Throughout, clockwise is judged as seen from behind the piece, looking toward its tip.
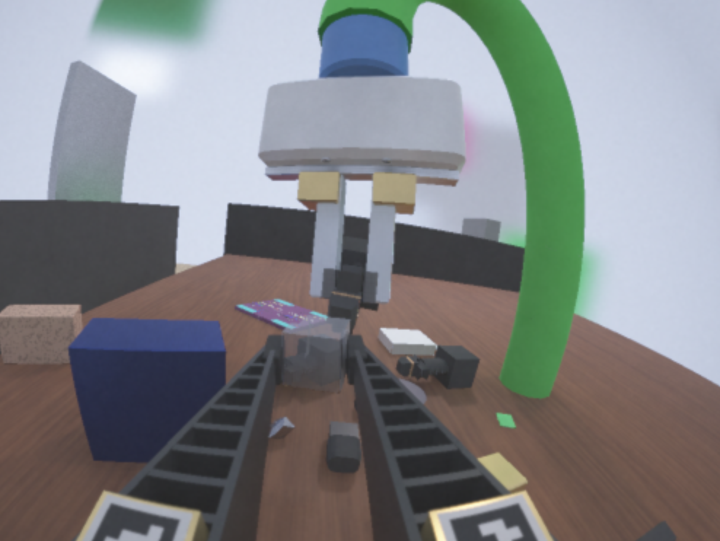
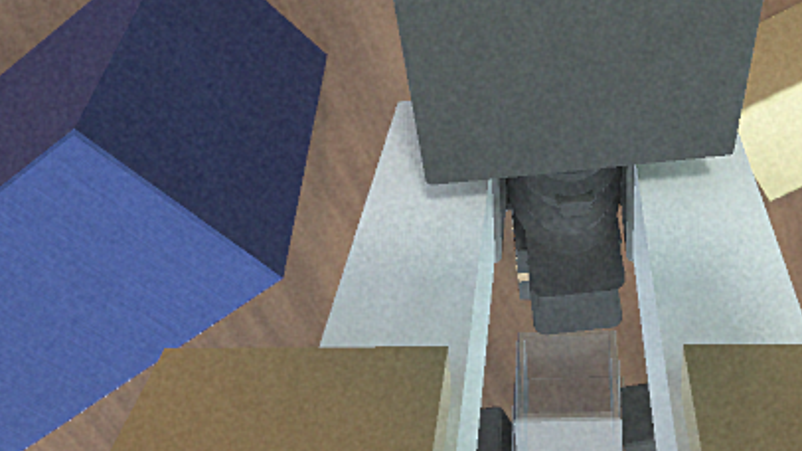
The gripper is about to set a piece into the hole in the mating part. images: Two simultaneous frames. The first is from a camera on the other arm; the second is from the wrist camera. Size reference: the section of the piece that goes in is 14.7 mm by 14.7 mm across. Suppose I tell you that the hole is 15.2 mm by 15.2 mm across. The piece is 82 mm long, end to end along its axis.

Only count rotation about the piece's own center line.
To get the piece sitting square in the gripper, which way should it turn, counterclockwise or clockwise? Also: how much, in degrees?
clockwise, 6 degrees
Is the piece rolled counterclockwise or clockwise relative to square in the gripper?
counterclockwise
